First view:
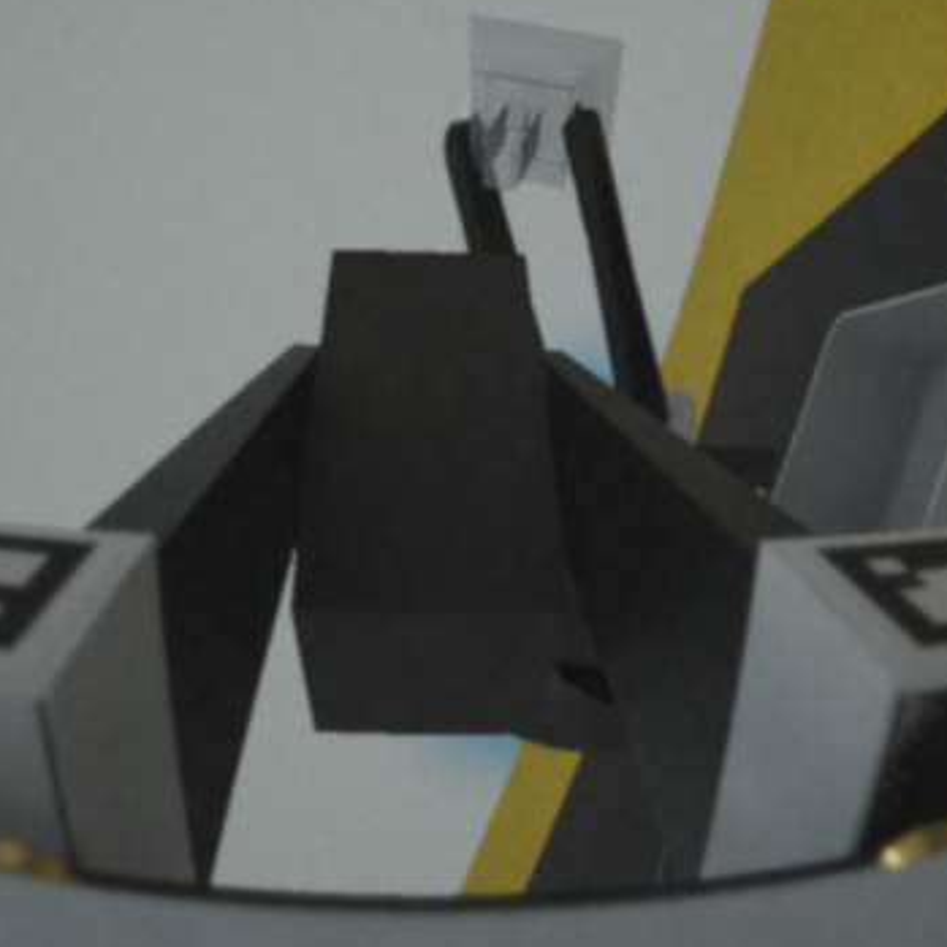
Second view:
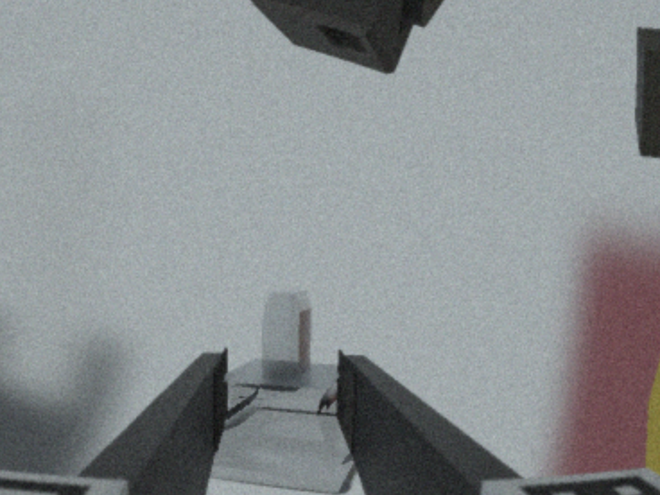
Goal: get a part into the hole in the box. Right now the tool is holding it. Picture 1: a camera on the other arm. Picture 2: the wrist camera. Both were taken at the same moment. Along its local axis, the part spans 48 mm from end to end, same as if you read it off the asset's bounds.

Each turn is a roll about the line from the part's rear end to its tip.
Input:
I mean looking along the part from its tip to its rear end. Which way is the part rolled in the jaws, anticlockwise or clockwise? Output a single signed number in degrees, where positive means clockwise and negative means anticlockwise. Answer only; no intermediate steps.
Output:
17

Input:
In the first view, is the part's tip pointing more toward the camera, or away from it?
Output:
toward

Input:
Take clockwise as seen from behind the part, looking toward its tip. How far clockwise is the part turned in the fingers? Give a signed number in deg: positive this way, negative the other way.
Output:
-17
